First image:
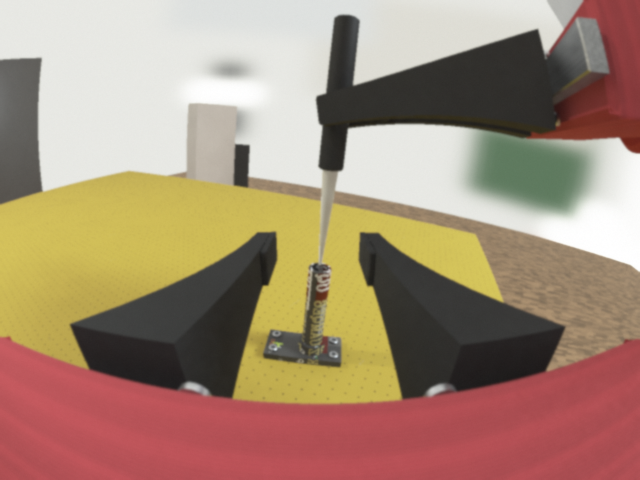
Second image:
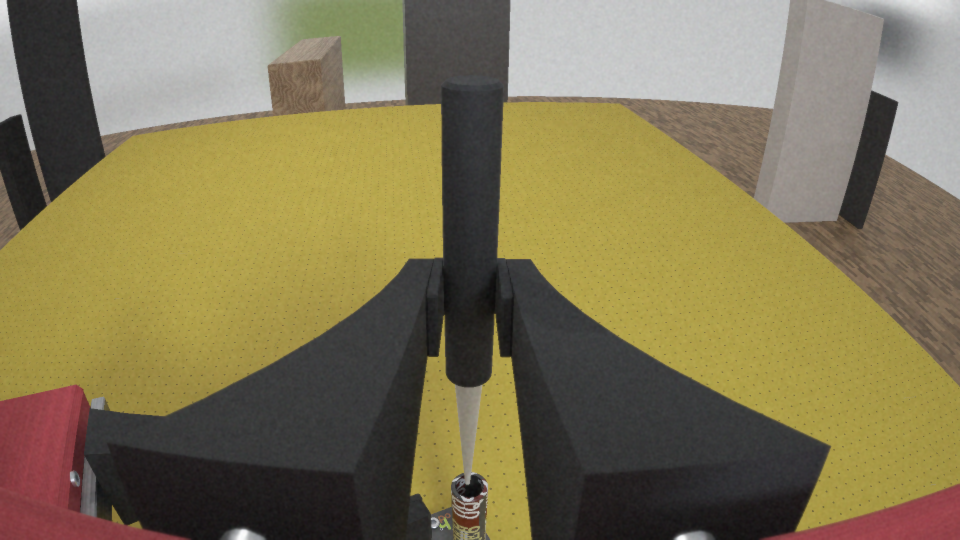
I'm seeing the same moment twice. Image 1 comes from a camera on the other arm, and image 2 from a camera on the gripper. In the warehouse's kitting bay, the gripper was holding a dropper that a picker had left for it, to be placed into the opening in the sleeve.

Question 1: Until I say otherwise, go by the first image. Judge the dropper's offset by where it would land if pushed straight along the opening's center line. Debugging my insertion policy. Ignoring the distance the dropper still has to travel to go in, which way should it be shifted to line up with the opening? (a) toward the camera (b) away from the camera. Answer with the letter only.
b
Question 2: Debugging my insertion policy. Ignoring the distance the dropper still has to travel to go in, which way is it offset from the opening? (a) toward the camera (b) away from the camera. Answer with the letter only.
a
